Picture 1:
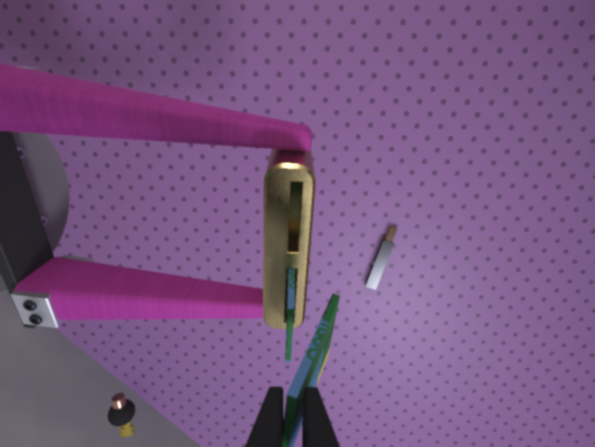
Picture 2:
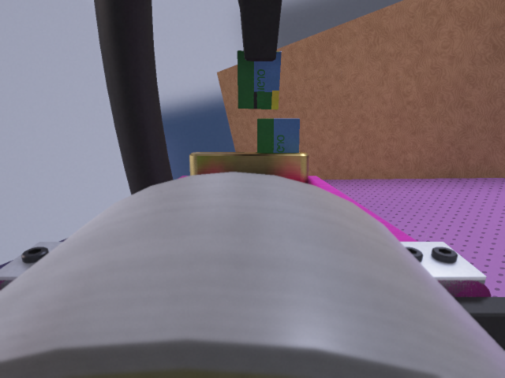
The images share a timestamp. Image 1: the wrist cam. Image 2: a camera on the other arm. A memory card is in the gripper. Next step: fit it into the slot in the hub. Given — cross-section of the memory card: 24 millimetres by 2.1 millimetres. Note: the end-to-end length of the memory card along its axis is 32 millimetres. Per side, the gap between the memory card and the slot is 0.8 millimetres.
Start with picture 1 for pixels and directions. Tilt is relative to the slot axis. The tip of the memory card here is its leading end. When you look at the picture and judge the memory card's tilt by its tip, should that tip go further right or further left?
The tip should go further left.

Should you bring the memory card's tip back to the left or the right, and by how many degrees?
The left, 21°

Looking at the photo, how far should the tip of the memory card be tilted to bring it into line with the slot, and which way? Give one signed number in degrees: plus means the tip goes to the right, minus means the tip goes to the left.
-21°

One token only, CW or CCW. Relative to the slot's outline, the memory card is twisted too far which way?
CW

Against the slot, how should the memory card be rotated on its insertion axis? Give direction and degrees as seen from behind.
Anticlockwise 3°

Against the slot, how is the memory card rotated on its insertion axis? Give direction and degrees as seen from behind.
Clockwise 3°

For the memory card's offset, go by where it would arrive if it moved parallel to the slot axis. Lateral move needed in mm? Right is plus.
-8.9 mm

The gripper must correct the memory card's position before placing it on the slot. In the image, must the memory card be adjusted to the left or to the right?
To the left

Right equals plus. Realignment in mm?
-8.9 mm

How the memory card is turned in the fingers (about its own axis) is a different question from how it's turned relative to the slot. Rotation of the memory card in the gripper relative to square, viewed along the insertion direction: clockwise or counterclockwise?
Clockwise

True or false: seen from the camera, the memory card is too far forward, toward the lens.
False

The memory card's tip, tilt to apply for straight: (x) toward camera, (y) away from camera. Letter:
x
